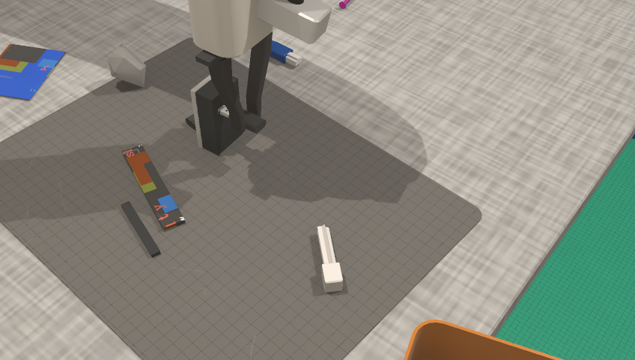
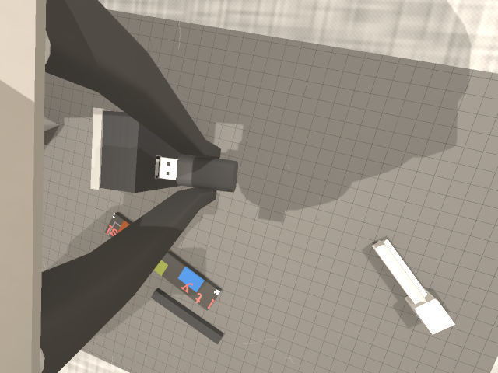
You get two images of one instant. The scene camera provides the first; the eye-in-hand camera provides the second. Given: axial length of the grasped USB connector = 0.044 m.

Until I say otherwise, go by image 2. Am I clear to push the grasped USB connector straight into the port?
Yes. It's lined up and straight, so push it straight in.
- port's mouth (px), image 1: (222, 108)
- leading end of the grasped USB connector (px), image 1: (223, 108)
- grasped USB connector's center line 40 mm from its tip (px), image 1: (257, 125)
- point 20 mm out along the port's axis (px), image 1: (238, 116)
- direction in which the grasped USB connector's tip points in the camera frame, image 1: [-0.83, -0.41, 0.38]
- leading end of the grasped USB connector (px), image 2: (161, 167)
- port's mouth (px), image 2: (158, 167)
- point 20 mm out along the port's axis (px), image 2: (190, 171)
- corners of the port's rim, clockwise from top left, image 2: (156, 156), (161, 156), (159, 177), (154, 177)
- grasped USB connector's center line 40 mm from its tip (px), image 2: (228, 175)
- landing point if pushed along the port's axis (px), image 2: (158, 167)
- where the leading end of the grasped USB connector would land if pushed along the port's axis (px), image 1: (222, 108)
